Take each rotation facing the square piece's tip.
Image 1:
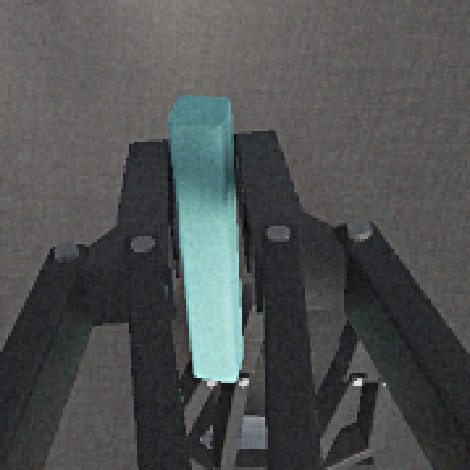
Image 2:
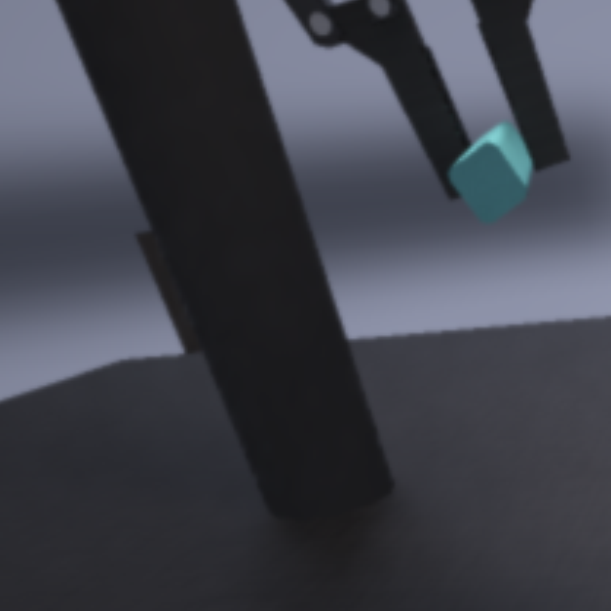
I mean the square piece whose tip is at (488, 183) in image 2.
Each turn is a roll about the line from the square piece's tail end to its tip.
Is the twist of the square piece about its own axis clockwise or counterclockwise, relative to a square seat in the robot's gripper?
Counterclockwise
